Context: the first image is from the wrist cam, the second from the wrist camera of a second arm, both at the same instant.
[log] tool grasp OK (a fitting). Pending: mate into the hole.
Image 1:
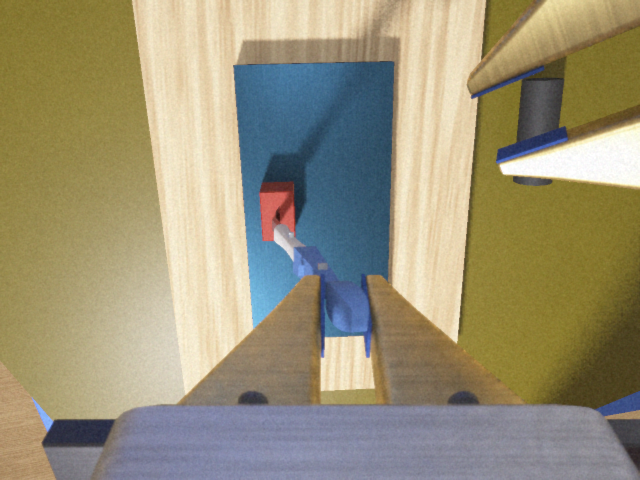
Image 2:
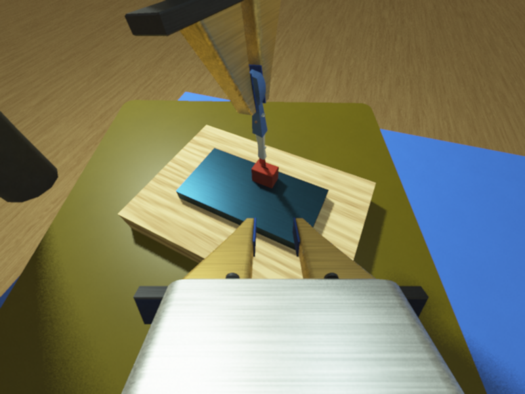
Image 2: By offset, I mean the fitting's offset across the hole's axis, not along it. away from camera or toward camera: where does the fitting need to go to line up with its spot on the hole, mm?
toward camera, 3 mm
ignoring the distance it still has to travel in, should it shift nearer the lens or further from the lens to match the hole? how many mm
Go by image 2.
nearer the lens, 3 mm
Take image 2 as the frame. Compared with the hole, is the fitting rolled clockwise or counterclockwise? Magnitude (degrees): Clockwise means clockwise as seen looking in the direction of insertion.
4.7 degrees clockwise
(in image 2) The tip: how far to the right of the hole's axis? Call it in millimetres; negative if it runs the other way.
-2
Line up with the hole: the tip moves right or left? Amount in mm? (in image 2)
2 mm right
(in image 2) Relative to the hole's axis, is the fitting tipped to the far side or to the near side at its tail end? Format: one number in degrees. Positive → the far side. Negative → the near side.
-14.8
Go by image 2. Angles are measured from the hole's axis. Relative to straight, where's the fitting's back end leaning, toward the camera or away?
It's leaning toward the camera.
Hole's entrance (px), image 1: (277, 216)
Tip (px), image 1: (273, 224)
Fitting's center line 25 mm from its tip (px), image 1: (287, 240)
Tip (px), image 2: (263, 164)
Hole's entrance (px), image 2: (265, 167)
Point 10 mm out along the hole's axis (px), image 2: (265, 159)
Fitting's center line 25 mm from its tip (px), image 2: (261, 149)
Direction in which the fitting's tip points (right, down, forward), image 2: [0.04, 0.34, 0.94]
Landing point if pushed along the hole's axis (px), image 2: (263, 165)
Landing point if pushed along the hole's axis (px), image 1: (273, 224)
